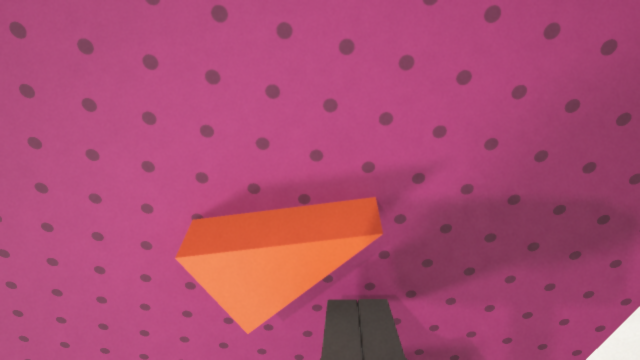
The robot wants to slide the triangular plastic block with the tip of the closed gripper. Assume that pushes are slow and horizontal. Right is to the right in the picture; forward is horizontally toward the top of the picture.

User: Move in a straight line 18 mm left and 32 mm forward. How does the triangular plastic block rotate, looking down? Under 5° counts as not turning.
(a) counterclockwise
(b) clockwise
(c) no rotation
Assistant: a

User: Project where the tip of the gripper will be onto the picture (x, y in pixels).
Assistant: [300, 241]

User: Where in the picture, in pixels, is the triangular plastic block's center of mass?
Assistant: [269, 258]

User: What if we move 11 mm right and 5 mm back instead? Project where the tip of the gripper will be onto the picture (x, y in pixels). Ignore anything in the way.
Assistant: [389, 327]

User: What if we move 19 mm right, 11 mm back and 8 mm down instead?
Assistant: [405, 319]

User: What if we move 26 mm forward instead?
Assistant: [361, 258]

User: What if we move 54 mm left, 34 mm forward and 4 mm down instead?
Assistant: [176, 229]

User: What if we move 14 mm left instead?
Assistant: [313, 317]
